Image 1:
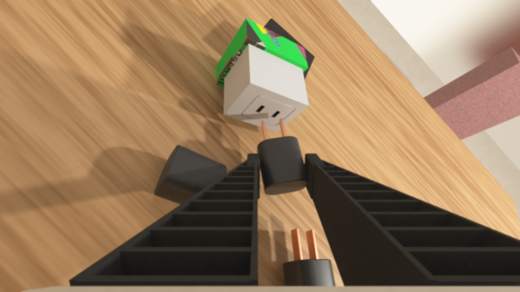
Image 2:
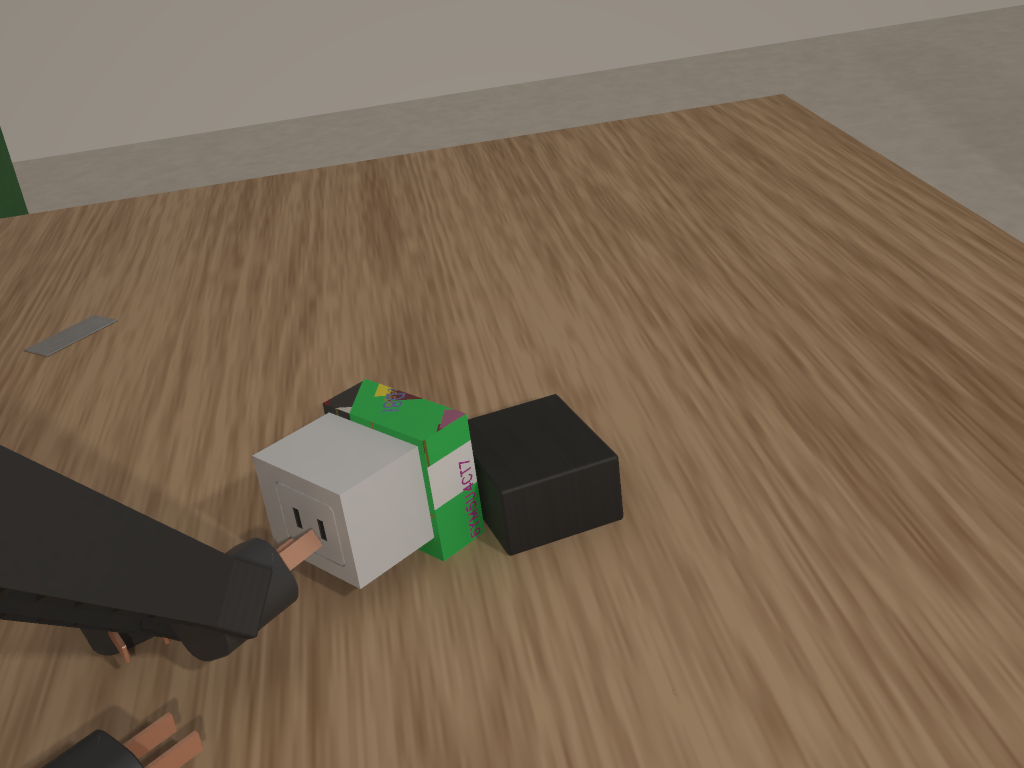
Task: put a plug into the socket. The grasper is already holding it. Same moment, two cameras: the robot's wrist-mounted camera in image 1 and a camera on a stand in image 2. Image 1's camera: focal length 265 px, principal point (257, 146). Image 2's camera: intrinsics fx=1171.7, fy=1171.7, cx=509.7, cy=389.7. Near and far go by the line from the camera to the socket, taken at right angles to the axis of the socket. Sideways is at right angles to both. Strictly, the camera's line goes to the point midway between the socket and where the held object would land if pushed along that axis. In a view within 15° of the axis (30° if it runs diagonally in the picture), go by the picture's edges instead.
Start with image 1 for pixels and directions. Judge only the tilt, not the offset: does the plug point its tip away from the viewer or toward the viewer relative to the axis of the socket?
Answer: toward
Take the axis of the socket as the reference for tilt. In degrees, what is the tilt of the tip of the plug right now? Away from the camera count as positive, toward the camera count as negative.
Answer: -4°
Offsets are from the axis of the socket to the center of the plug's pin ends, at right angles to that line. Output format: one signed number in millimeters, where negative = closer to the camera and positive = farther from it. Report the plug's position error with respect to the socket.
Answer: 4.3
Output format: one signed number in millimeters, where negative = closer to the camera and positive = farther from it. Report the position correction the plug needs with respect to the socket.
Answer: -4.3
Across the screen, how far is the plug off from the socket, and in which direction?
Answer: 1.8 mm to the right
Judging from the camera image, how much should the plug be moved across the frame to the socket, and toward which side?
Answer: 1.8 mm toward the left
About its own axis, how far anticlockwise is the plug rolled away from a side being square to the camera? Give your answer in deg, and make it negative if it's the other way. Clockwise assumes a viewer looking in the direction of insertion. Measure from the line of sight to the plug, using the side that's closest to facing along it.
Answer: -10
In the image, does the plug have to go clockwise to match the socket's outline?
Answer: Yes.
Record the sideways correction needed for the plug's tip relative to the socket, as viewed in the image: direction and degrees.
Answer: Right, 7°
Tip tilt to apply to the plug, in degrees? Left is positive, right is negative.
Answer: -7°
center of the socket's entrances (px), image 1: (268, 111)
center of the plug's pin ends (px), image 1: (271, 121)
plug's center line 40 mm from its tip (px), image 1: (283, 175)
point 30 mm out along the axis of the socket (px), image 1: (271, 150)
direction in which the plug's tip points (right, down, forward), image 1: [-0.16, -0.89, 0.43]
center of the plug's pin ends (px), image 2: (306, 541)
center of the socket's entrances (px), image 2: (309, 524)
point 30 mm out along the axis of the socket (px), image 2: (235, 570)
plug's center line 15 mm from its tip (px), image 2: (274, 566)
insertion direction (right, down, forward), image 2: [0.66, -0.42, 0.62]
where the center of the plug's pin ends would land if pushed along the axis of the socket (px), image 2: (318, 533)
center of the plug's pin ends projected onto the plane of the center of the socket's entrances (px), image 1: (270, 115)
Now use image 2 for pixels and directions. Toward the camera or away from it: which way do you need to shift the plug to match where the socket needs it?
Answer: Away
